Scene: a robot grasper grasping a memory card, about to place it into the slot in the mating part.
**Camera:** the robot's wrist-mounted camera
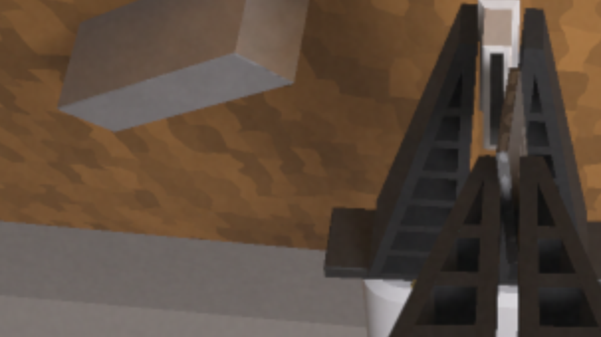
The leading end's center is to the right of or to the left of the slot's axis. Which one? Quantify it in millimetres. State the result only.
4.8 mm right

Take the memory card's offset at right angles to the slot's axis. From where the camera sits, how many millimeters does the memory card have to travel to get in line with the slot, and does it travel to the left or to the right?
4.8 mm, to the left

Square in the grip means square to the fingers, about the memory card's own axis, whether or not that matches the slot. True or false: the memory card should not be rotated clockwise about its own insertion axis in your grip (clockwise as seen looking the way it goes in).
False

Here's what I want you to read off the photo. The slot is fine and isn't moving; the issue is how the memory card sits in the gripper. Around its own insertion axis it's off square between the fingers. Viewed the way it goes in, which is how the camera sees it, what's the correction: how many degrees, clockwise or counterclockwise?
6 degrees clockwise

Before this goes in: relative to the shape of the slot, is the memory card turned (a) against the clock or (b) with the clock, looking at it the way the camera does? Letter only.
a

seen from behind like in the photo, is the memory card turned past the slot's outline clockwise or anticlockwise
anticlockwise

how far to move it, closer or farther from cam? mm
farther, 1.3 mm

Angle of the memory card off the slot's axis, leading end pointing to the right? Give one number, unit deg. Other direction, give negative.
3

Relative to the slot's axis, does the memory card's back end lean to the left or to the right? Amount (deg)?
3° left

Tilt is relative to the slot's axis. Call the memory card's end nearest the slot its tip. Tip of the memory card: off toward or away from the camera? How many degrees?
Away, 9°

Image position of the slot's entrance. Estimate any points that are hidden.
(496, 101)

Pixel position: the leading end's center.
(519, 119)

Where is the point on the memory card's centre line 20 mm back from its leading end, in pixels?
(512, 173)

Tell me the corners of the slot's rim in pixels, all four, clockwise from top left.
(489, 52), (504, 53), (502, 145), (489, 145)

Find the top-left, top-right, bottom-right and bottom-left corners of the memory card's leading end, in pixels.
(509, 66), (519, 66), (528, 168), (518, 168)

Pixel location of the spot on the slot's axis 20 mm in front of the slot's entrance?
(493, 165)

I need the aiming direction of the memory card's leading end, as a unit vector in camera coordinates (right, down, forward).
[0.03, -0.54, 0.84]

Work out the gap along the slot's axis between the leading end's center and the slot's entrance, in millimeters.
7.3

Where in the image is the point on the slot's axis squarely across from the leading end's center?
(495, 123)

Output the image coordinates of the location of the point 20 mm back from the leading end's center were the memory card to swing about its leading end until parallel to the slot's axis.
(518, 187)

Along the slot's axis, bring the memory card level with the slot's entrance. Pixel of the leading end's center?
(519, 97)
